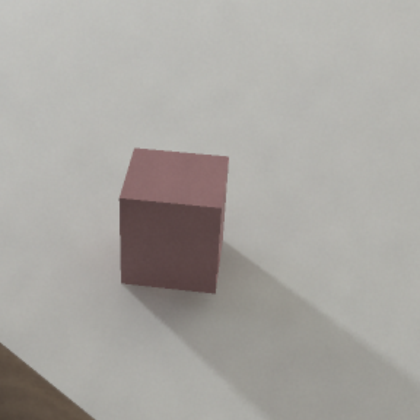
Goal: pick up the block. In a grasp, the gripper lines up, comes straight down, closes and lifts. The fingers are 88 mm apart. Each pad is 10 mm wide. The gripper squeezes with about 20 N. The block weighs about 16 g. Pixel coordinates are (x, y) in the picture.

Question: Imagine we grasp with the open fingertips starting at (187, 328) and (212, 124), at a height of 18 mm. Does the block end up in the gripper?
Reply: Yes.
